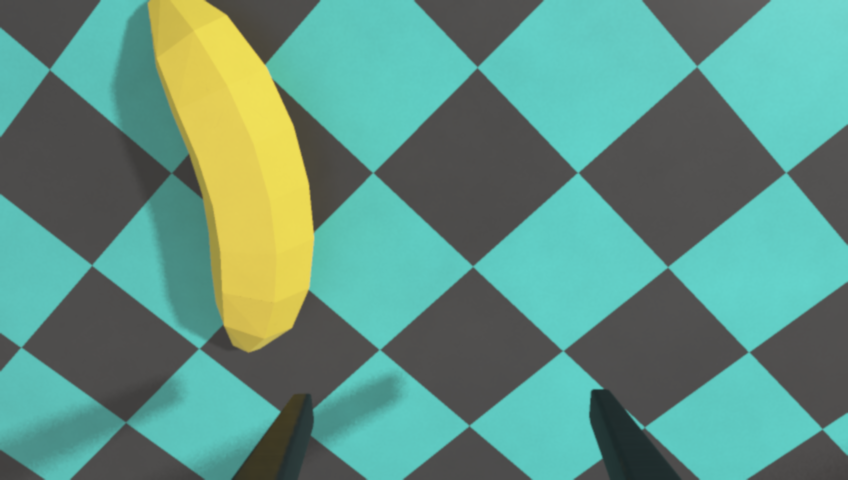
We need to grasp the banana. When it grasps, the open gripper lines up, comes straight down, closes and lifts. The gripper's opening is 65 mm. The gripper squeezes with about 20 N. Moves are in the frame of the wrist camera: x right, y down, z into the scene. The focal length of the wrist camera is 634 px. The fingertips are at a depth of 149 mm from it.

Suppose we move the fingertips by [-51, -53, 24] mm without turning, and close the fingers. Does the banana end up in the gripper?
Yes.

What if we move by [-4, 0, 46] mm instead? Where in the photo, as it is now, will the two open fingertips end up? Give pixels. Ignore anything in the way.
[326, 368] and [538, 365]

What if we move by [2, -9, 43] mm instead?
[345, 341] and [560, 337]

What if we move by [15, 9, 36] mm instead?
[383, 407] and [607, 404]

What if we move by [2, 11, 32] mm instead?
[339, 418] and [567, 415]

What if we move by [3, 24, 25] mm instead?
[339, 471] and [577, 469]

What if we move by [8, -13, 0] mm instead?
[344, 352] and [623, 347]
